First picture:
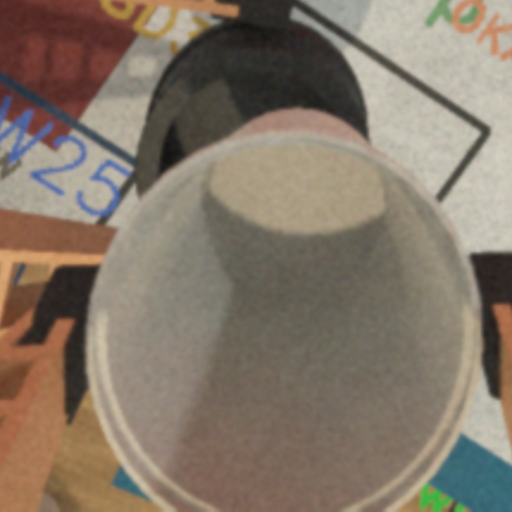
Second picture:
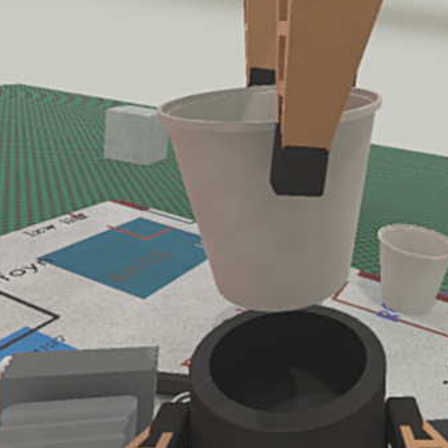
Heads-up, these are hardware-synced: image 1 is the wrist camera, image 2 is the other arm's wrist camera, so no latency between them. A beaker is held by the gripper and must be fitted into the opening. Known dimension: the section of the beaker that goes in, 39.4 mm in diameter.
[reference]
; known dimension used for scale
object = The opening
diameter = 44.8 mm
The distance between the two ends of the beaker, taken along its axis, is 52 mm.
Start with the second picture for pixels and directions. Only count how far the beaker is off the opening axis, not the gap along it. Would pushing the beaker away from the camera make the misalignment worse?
Yes
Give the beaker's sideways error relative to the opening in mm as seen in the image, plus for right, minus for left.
-1.4 mm
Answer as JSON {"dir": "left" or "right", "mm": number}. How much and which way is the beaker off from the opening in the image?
{"dir": "left", "mm": 1.4}
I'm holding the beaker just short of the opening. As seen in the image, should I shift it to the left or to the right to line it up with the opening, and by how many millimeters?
To the right, 1.4 mm
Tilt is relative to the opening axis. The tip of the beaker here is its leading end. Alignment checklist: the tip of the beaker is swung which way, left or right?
right
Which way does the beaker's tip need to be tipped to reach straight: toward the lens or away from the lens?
Toward the lens, by 3.2°.
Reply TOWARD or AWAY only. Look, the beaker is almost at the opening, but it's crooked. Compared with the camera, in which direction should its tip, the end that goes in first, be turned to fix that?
TOWARD
